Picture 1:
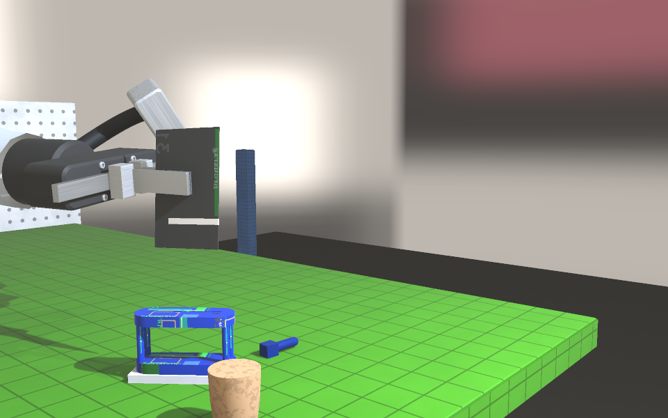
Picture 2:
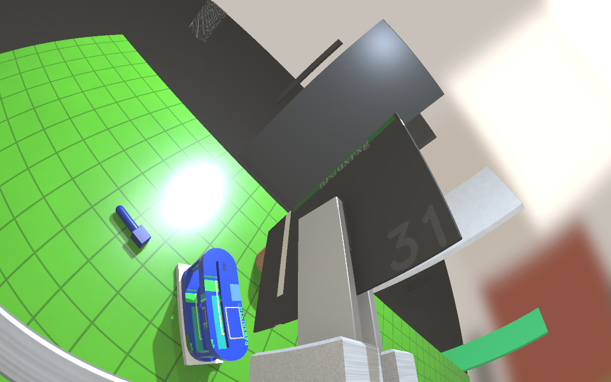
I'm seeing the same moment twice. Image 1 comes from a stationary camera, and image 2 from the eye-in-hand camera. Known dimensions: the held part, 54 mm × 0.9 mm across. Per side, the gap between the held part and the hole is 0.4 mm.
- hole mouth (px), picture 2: (221, 303)
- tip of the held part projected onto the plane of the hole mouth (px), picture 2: (218, 299)
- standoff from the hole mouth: 45.5 mm
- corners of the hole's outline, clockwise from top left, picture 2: (215, 262), (218, 262), (229, 346), (226, 346)
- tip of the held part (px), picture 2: (261, 277)
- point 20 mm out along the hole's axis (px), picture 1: (183, 284)
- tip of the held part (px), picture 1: (185, 248)
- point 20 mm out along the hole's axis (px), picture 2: (238, 295)

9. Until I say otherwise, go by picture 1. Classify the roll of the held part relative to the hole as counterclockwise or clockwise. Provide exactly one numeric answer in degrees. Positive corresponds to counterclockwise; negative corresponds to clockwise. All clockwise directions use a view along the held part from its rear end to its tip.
-19

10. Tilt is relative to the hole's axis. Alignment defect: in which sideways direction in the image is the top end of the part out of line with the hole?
Right

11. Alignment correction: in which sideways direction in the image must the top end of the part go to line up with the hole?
Left
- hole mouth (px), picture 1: (184, 311)
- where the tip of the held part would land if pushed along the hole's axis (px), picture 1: (187, 310)

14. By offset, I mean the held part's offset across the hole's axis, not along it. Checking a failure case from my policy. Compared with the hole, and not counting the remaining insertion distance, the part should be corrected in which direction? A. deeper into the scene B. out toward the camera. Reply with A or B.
B

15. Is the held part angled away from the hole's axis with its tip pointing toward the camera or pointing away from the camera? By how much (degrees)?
7 deg toward
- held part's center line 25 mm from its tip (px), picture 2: (291, 256)
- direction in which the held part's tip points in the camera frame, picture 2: [-0.61, 0.58, 0.55]
